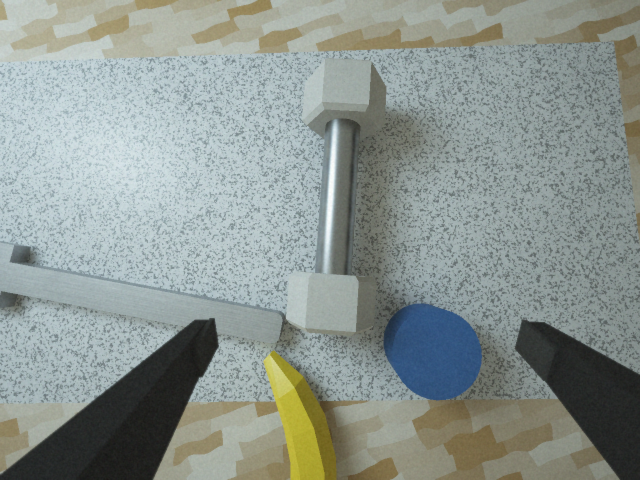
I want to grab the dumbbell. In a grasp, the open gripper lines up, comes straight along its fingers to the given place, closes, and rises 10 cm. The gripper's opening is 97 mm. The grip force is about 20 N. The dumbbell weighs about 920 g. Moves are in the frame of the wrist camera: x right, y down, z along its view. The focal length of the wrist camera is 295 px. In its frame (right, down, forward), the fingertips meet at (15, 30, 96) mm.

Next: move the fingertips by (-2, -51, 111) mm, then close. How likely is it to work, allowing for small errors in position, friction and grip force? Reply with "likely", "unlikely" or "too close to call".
likely

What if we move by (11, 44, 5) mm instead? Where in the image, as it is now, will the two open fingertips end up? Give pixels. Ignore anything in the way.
(254, 452) and (538, 457)

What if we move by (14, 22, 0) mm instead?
(259, 397) and (560, 401)

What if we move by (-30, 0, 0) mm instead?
(124, 330) and (422, 332)

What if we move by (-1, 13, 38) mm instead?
(245, 333) and (459, 334)
